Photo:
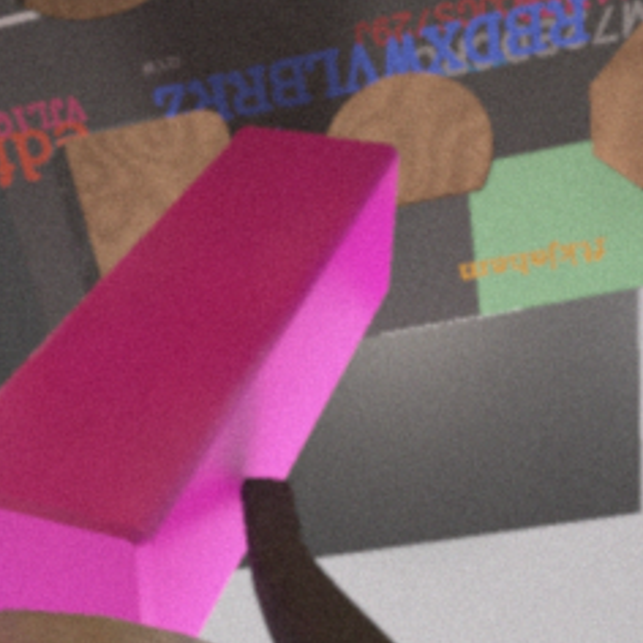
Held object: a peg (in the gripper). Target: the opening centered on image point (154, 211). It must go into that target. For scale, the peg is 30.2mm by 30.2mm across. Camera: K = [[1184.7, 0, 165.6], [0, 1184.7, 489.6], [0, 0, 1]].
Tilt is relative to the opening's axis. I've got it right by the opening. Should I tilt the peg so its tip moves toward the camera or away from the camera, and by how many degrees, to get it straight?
Tip away from the camera, 5°
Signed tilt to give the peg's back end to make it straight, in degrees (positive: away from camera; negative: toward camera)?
-5°
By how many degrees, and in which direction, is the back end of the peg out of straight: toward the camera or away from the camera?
5°, away from the camera
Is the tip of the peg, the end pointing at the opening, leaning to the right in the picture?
Yes
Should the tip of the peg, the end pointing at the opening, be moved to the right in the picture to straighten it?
No
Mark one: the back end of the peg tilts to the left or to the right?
left
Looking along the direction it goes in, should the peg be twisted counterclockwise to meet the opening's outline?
Yes.
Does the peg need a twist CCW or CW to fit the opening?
It needs a 12° twist CCW.
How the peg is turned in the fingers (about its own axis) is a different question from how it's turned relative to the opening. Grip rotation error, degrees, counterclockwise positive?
+3°
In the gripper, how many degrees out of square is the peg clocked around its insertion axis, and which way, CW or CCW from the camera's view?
3° CCW
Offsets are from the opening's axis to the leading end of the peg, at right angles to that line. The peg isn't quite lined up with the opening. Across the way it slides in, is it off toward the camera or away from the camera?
toward
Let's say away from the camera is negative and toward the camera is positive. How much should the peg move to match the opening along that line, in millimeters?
-3.9 mm
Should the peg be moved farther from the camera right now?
Yes
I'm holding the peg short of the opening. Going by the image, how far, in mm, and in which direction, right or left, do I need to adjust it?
30.7 mm, left
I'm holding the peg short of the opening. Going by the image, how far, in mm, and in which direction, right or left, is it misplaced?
30.7 mm, right
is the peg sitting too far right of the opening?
yes
